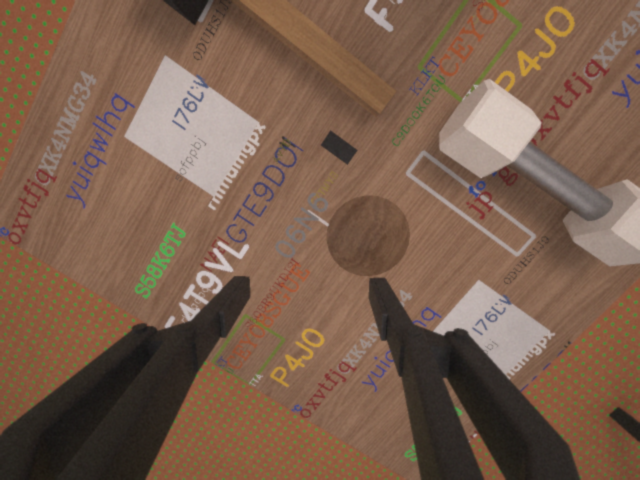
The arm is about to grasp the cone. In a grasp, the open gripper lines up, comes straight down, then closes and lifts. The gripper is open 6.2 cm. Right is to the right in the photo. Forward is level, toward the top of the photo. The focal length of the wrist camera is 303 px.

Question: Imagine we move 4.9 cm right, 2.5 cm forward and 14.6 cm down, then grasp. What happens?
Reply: It slips out as the fingers close.
